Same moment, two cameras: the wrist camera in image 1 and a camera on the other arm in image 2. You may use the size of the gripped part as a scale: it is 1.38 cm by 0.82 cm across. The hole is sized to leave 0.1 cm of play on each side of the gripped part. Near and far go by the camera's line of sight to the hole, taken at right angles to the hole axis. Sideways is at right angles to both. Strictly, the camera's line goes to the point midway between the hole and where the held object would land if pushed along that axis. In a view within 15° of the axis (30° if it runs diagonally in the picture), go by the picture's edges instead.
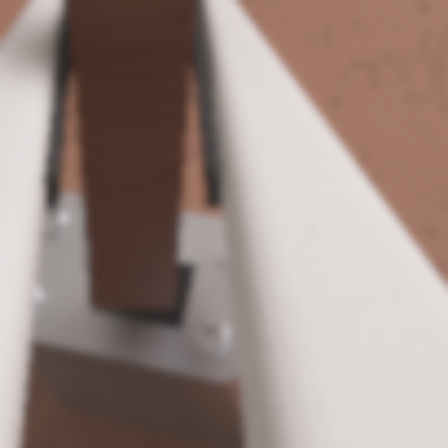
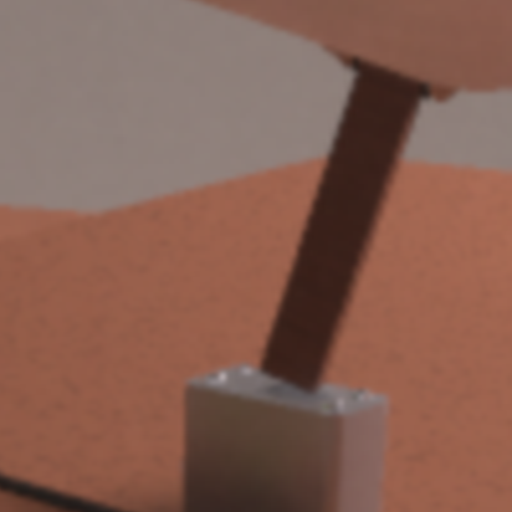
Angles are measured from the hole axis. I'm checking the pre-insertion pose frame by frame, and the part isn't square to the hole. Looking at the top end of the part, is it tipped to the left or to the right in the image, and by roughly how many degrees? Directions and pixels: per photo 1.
To the right, about 11°
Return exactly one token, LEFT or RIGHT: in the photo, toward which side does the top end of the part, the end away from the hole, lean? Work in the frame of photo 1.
RIGHT
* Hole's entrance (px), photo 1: (145, 287)
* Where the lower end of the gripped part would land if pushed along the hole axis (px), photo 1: (138, 291)
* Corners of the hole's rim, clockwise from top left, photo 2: (254, 390), (279, 382), (336, 395), (312, 403)
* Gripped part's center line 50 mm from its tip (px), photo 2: (358, 176)
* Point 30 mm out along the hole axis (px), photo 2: (303, 264)
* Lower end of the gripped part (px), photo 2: (290, 377)
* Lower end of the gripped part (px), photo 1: (132, 281)
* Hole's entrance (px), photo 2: (295, 392)
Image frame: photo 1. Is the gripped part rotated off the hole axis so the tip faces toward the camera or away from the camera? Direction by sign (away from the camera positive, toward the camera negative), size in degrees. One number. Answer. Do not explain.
12
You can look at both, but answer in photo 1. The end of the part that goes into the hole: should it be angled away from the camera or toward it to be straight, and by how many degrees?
Toward the camera, 12°
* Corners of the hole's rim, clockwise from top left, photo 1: (110, 248), (197, 263), (182, 330), (92, 311)
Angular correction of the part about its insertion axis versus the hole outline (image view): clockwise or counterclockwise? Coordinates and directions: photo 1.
clockwise
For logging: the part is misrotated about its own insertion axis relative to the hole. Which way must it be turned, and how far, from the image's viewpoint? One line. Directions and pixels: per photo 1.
clockwise 17 degrees
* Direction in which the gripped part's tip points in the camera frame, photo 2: [-0.30, 0.81, 0.51]
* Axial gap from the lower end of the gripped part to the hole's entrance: 3.5 mm
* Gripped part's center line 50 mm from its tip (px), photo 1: (132, 133)
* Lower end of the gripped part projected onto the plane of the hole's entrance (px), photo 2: (290, 392)
